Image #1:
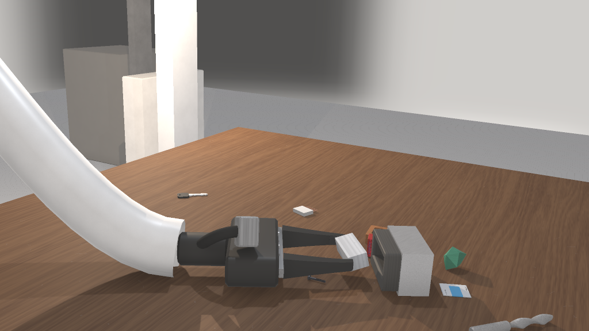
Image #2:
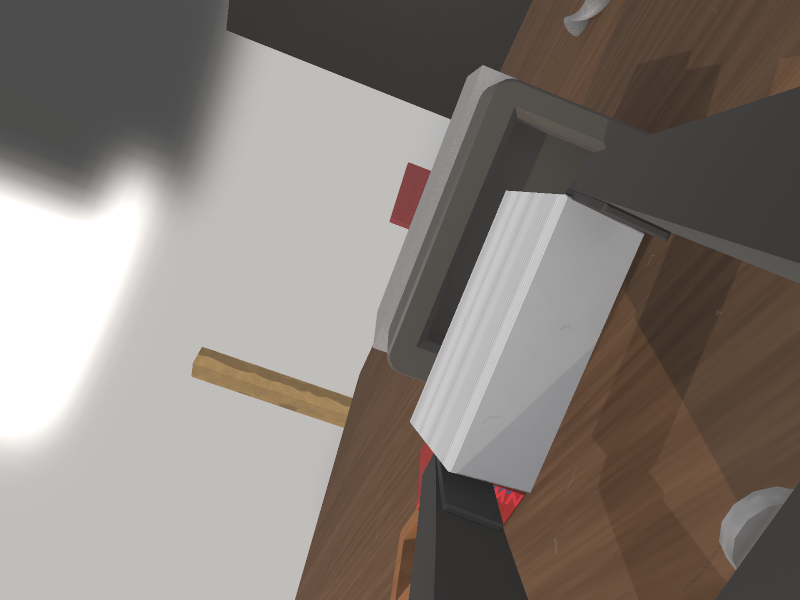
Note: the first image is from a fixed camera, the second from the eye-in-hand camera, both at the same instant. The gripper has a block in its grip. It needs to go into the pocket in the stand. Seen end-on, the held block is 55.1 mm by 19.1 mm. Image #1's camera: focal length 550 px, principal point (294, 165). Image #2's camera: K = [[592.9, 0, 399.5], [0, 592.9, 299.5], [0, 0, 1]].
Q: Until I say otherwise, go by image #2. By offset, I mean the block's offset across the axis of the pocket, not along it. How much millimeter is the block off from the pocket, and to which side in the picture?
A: 8.2 mm to the left
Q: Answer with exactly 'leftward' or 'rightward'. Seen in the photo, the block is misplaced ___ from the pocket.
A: leftward
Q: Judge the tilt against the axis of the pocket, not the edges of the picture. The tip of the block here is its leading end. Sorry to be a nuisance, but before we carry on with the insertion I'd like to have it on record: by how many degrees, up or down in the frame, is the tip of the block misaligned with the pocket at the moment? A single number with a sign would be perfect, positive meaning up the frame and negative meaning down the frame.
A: -4°
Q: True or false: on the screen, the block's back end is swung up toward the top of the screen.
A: True
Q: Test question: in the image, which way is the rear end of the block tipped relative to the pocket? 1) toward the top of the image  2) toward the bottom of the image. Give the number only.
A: 1
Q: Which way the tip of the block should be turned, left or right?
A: It should be turned to the right.
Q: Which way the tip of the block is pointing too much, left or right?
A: It points too much to the left.
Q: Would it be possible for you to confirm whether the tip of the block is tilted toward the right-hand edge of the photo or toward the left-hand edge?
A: It is tilted toward the left-hand edge.
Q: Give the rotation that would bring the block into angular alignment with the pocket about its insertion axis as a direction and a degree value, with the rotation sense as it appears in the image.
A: anticlockwise 3 deg
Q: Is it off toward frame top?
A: No
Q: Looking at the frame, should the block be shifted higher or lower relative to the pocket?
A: Higher
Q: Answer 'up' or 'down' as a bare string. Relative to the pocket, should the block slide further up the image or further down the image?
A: up
